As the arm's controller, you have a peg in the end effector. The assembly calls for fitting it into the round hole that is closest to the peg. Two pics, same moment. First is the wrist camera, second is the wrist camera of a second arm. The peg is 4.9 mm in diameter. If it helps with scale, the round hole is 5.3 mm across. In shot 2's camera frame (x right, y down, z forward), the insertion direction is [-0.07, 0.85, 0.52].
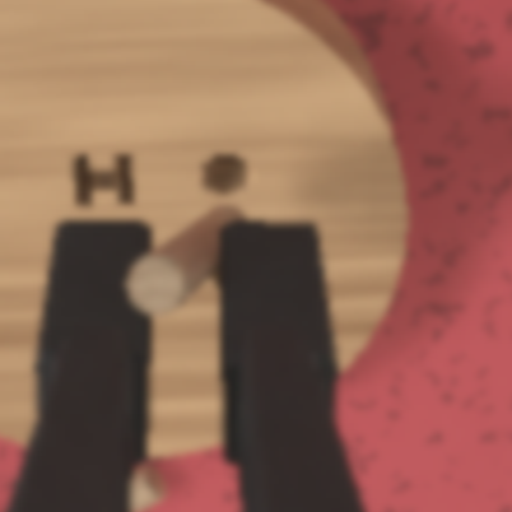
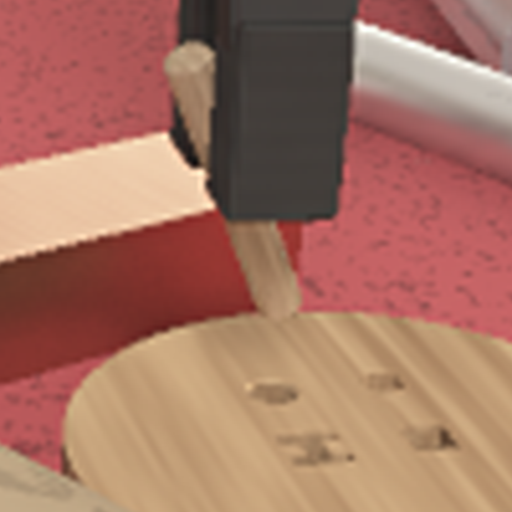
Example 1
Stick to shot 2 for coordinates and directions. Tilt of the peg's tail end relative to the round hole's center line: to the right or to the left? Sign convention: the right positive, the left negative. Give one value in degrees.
-19
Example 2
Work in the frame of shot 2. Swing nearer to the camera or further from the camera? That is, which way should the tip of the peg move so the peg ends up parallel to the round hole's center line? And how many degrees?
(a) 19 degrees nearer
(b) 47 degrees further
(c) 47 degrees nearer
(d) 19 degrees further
a
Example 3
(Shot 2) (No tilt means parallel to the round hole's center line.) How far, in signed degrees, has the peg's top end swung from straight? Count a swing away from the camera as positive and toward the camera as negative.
-19°
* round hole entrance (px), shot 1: (225, 175)
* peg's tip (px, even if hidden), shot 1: (226, 227)
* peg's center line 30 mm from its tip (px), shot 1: (167, 277)
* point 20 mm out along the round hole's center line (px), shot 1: (230, 281)
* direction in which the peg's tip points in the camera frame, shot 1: [0.22, -0.02, 0.97]
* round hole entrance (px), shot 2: (272, 391)
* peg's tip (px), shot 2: (281, 306)
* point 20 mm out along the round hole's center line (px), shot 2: (287, 221)
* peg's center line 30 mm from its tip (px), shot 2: (198, 88)
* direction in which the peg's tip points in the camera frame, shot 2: [0.29, 0.63, 0.72]
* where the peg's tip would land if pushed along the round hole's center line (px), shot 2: (273, 391)
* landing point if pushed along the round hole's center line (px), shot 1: (224, 175)
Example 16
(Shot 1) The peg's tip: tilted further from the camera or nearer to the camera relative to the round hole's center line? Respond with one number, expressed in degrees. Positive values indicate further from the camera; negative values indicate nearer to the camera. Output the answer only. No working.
25
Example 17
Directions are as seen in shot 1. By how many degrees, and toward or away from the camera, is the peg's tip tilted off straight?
25 degrees, away from the camera.
